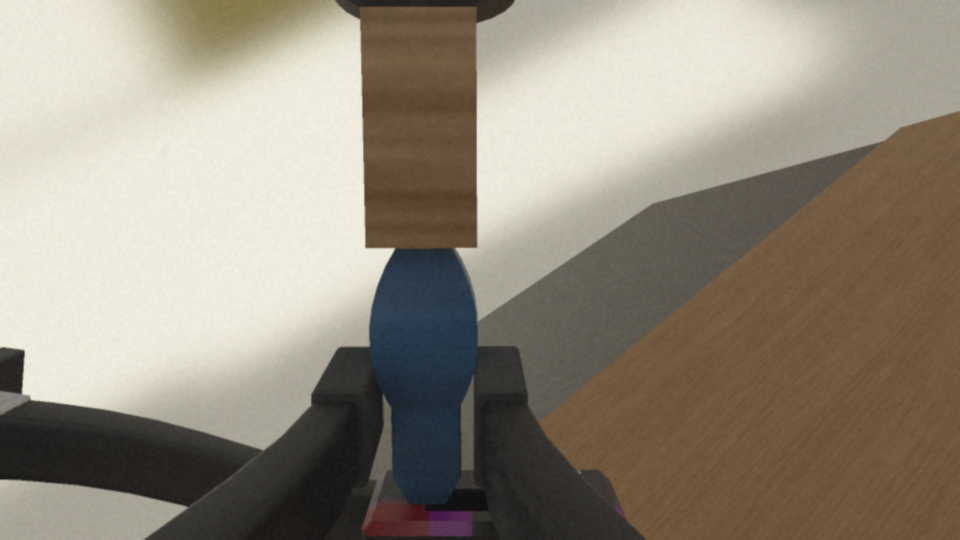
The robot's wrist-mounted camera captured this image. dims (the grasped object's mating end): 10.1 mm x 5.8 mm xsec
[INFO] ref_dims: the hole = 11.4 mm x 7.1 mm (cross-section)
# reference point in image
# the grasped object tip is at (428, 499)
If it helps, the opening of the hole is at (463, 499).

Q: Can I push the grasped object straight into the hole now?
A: Not yet. Shift the grasped object 5.3 mm right. Then push it straight in.
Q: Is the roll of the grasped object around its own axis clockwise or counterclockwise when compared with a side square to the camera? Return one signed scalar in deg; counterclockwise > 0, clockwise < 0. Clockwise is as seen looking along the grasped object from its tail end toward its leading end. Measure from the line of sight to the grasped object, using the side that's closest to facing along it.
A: -4
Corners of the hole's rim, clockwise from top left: (427, 489), (499, 489), (501, 510), (423, 510)
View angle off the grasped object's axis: 65 deg
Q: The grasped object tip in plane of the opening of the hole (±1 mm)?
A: Yes
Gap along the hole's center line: 0.4 mm
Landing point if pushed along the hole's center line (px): (428, 501)
